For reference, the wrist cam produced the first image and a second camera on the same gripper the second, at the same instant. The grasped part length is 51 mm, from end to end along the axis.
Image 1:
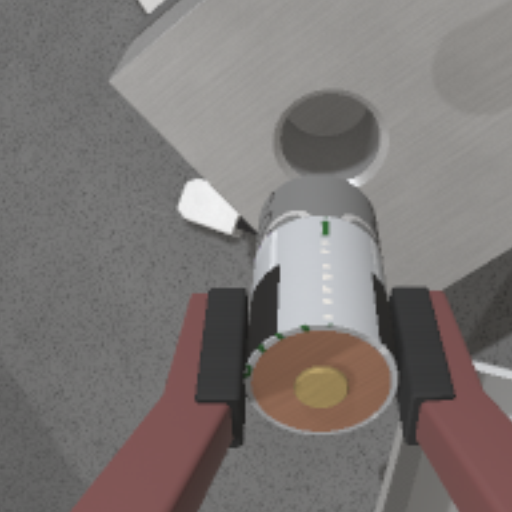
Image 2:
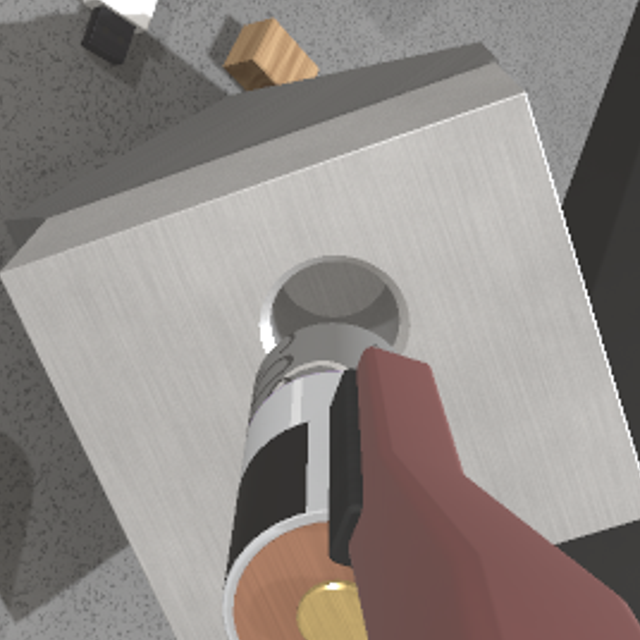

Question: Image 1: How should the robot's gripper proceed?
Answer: Shift the grasped part 0.51 cm right and 0.18 cm towards the camera. Then guide it straight in.
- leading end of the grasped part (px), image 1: (317, 225)
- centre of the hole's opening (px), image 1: (331, 143)
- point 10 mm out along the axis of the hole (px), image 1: (333, 160)
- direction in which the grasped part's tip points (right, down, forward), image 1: [0.03, -0.60, 0.80]
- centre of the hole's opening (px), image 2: (334, 325)
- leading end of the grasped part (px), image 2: (332, 395)
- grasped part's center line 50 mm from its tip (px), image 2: (337, 612)
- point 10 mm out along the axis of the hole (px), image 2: (335, 348)
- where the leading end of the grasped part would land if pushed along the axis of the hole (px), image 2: (332, 301)
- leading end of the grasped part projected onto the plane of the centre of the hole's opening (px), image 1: (312, 150)
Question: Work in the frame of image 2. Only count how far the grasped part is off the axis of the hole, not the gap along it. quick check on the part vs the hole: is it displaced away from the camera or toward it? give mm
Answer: toward the camera, 5.3 mm
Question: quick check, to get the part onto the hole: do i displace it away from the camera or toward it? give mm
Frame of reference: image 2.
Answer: away from the camera, 5.3 mm
